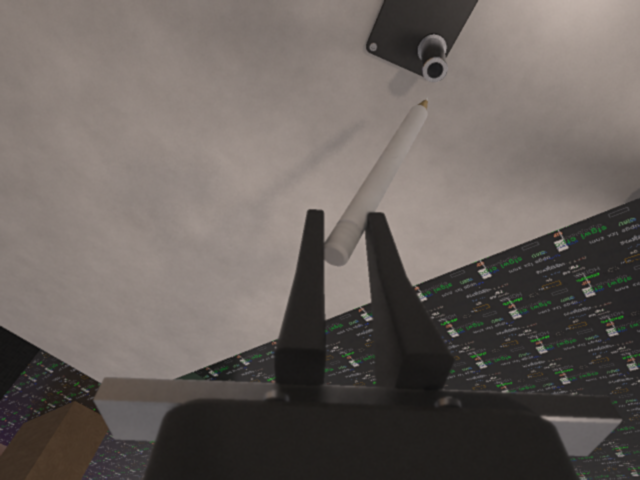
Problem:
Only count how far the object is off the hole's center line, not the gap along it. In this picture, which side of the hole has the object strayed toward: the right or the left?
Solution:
It has strayed toward the left.

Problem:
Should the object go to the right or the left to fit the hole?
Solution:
It should go to the right.

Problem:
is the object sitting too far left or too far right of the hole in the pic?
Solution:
too far left

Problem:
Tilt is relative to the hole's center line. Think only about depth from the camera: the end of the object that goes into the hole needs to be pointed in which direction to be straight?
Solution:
Toward the camera

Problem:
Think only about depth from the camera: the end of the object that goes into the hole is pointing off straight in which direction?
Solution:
Away from the camera

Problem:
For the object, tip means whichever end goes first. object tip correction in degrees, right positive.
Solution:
-13
